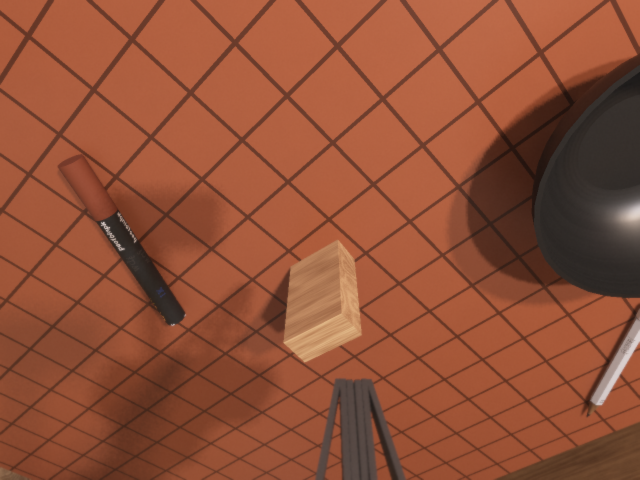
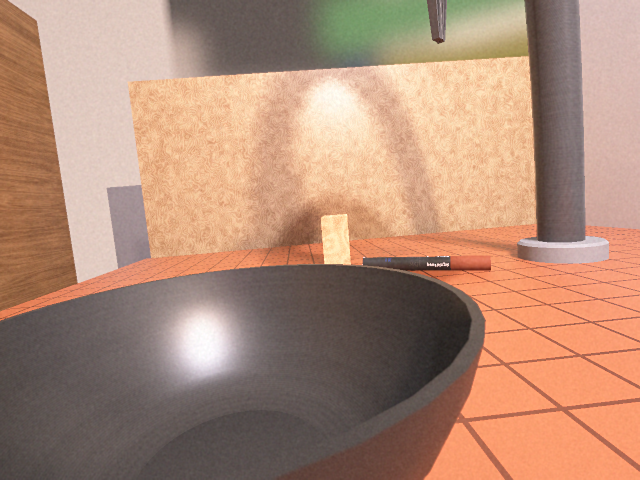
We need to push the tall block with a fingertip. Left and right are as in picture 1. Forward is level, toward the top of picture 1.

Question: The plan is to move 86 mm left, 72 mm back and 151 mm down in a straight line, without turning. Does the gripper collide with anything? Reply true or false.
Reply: false
